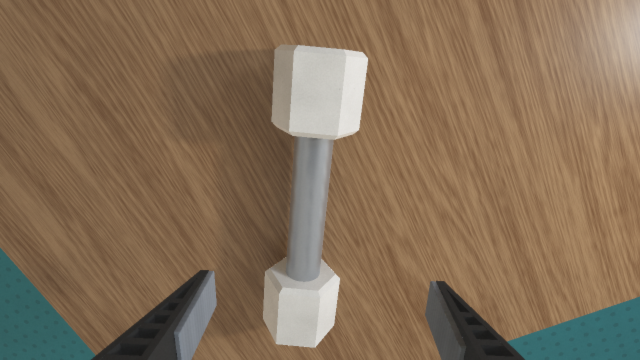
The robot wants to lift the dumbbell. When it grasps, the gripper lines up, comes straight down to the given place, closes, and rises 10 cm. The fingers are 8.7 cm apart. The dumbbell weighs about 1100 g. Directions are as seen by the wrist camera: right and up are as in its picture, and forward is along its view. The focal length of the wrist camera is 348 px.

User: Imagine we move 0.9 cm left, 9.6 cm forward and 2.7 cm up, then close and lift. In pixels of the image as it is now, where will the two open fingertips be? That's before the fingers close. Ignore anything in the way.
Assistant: (243, 205) and (370, 210)

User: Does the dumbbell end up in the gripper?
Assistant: Yes.

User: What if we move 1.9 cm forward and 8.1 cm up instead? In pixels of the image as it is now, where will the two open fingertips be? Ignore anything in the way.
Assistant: (228, 103) and (414, 110)

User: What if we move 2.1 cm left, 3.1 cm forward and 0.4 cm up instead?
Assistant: (191, 261) and (364, 269)

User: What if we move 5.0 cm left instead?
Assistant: (95, 287) and (305, 297)

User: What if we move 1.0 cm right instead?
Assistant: (238, 287) and (450, 297)

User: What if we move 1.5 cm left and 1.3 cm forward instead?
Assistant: (190, 279) and (384, 288)

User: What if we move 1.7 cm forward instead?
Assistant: (227, 276) and (415, 285)
